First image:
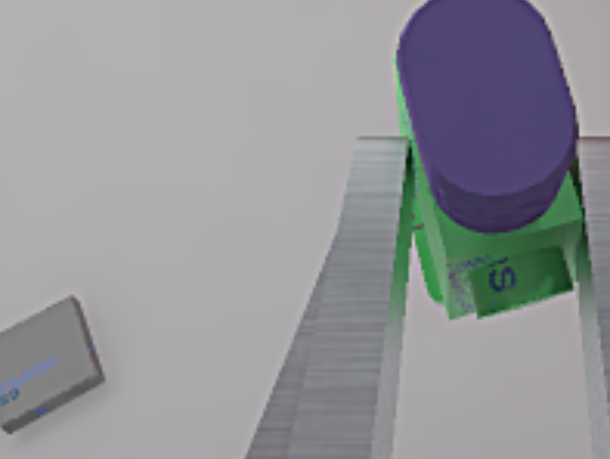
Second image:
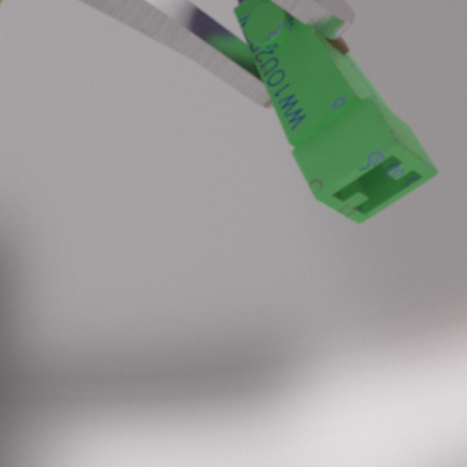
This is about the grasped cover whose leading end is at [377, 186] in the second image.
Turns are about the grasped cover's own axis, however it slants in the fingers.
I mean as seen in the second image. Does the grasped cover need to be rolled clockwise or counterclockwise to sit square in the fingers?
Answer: counterclockwise
